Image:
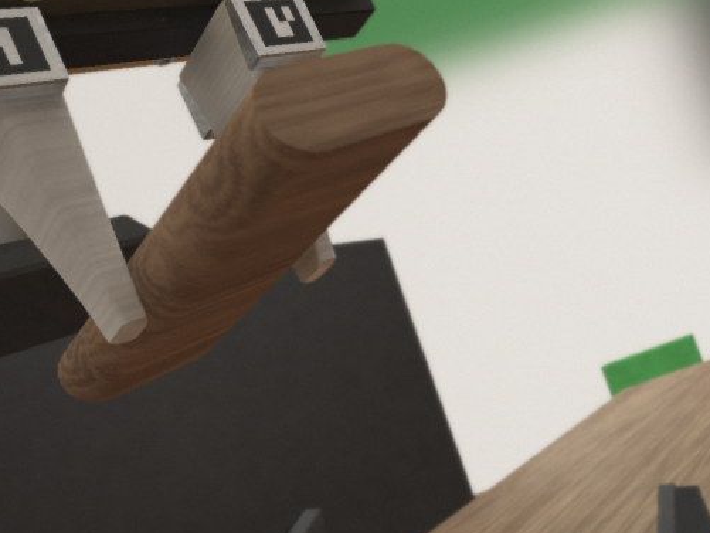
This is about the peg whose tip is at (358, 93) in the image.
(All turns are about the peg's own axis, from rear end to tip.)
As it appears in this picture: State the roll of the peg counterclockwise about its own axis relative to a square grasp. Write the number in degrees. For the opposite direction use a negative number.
5
